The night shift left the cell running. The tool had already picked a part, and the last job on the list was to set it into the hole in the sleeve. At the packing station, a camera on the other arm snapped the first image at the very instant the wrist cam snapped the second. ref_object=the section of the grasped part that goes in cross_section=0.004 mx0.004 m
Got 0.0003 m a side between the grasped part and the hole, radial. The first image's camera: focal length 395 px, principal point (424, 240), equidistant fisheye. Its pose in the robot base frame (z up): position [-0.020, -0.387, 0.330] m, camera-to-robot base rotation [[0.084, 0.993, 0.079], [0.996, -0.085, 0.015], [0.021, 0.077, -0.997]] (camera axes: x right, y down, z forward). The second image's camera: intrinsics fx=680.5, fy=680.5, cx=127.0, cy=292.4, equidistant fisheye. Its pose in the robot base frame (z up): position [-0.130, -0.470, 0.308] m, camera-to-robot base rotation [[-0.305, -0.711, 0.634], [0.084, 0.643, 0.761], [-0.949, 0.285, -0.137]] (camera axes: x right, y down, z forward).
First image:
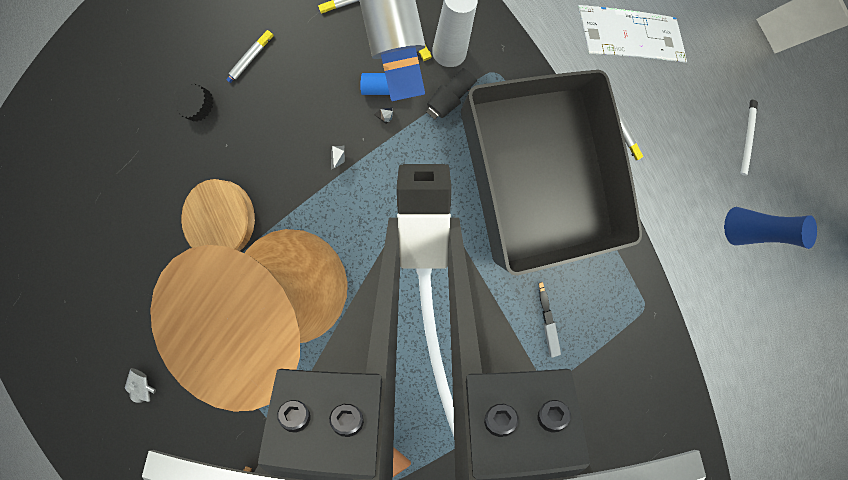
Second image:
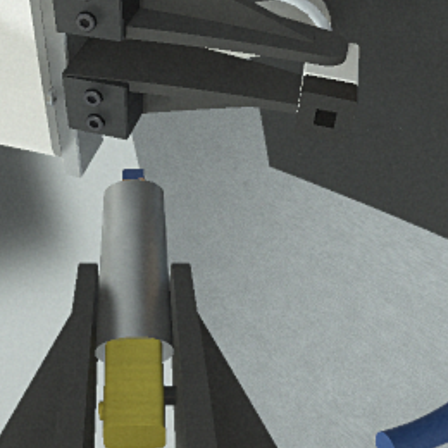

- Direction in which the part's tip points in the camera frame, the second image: [0.01, -0.67, 0.74]
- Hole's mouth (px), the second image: (325, 118)
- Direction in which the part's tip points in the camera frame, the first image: [0.20, 0.91, 0.37]

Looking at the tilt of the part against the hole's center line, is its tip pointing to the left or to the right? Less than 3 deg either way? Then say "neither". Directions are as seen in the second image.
Left

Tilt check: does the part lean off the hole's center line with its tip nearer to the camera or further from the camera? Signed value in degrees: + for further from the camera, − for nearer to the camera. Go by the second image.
14
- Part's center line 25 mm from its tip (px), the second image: (134, 261)
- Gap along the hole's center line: 29.9 mm
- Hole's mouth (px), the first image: (423, 176)
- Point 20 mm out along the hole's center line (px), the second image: (318, 181)
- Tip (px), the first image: (408, 97)
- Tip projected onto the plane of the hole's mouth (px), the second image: (169, 85)
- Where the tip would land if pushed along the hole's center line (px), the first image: (412, 280)
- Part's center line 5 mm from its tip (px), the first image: (400, 57)
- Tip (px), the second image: (133, 177)
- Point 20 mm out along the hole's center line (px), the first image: (423, 93)

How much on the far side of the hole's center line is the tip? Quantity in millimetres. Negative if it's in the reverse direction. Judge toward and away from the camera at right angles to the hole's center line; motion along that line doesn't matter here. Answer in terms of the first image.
-34.6

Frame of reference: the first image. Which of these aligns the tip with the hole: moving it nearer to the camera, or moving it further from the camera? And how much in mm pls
34.6 mm further

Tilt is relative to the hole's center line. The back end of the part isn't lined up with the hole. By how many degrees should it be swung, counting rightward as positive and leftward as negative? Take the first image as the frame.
+11°

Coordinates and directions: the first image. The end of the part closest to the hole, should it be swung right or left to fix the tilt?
It should be swung left.
